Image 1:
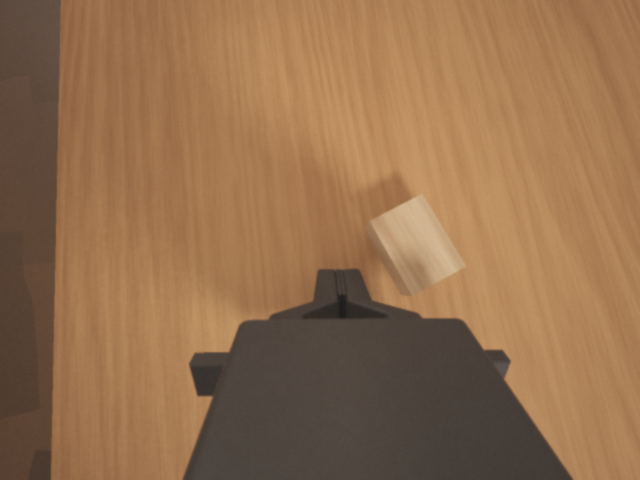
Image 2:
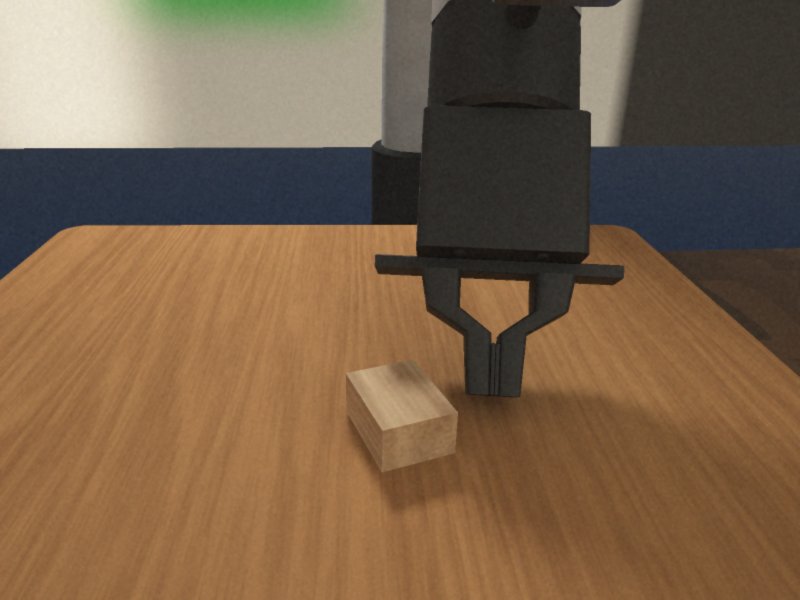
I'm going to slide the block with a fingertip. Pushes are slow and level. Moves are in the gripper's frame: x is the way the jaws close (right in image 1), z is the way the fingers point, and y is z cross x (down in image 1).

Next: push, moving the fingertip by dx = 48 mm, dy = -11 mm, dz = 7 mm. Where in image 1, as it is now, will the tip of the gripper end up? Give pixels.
[428, 259]

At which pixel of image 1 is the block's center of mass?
[411, 246]

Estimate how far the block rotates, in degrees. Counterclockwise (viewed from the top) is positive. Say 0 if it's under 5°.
53
